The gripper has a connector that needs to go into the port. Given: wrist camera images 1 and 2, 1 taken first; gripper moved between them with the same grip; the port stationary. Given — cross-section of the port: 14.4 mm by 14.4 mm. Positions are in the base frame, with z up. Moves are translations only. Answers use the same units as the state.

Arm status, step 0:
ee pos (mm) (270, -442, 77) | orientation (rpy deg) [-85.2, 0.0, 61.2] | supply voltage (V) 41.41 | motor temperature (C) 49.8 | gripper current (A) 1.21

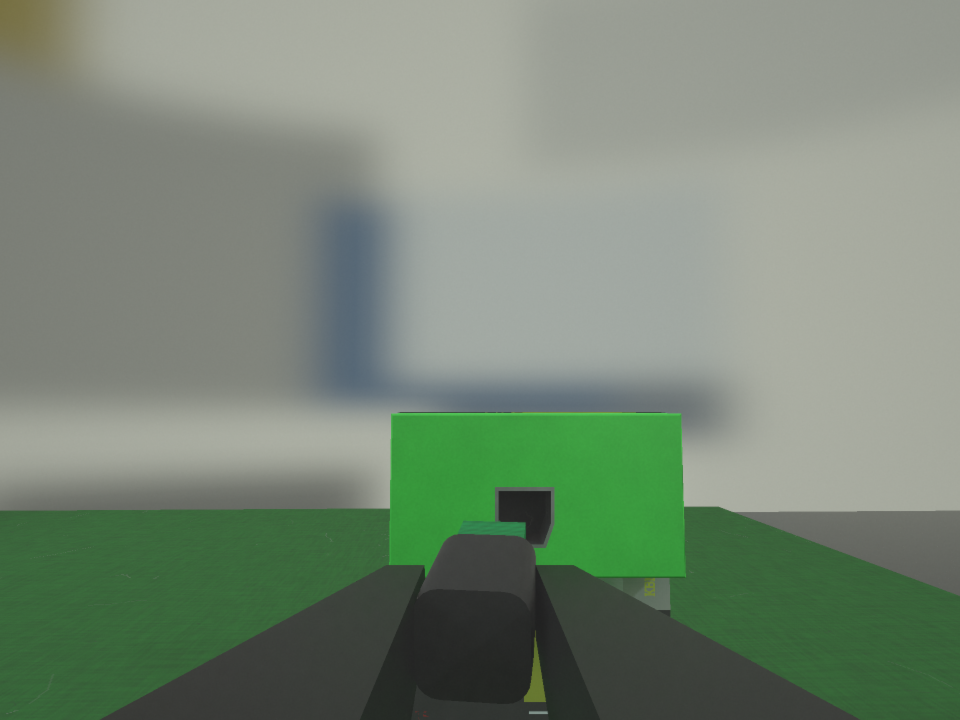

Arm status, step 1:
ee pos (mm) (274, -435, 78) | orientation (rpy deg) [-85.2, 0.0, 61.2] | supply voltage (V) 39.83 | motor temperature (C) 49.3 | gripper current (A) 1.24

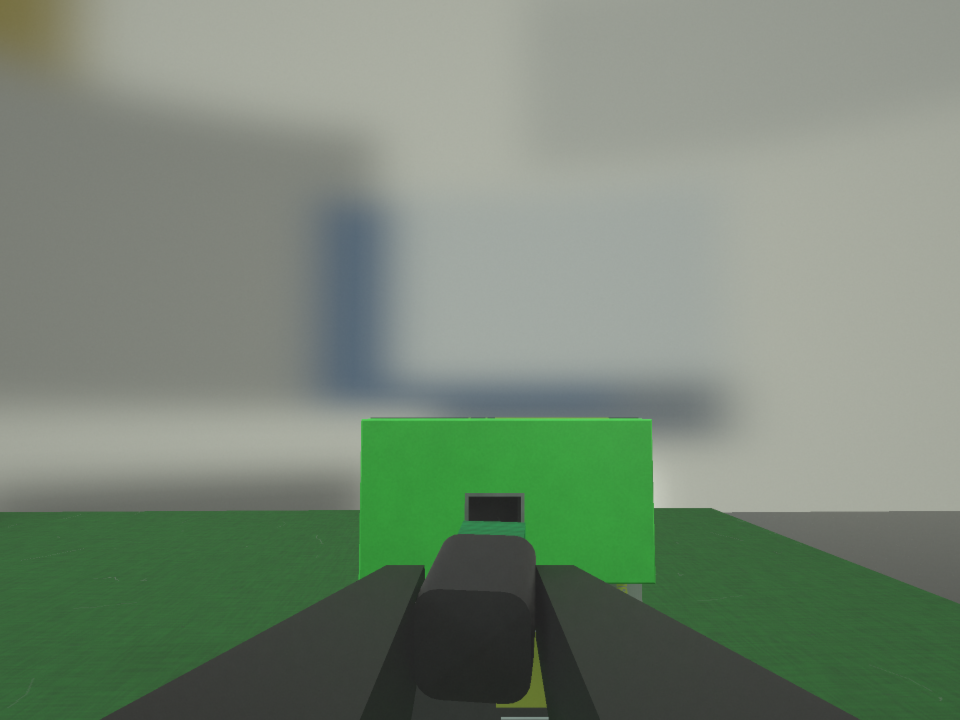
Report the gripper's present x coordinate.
274
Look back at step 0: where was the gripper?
(270, -442, 77)
